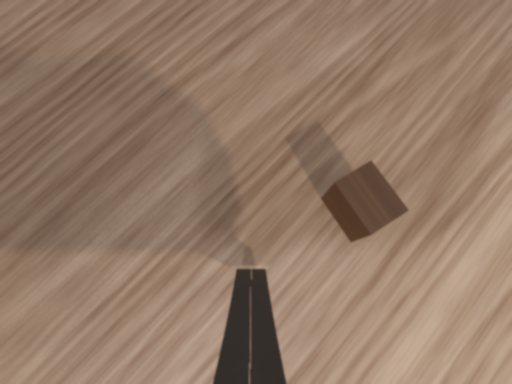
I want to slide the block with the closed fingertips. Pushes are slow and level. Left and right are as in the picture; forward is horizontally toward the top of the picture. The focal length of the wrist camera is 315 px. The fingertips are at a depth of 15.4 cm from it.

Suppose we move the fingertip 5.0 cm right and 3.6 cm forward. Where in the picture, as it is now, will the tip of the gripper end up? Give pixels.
[346, 202]

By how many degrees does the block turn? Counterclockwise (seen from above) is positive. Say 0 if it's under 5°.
-20
